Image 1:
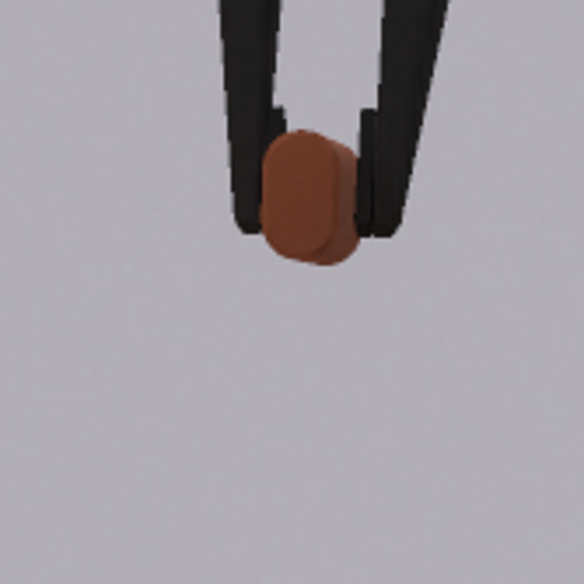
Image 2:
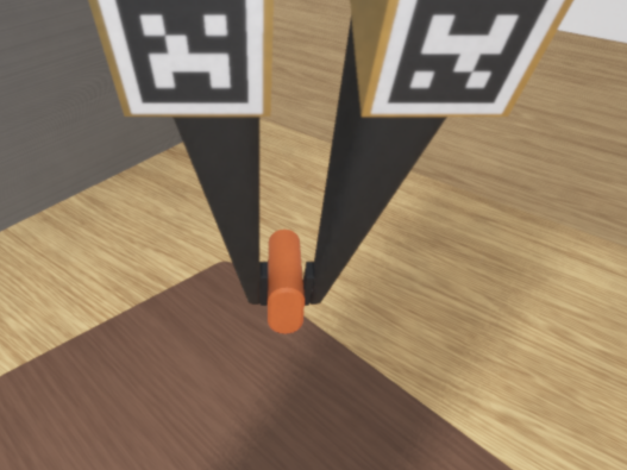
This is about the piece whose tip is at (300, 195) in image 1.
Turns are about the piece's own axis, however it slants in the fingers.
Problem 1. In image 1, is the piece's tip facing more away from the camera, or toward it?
toward
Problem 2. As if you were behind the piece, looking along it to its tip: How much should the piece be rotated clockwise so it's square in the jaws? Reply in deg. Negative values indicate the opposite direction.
0
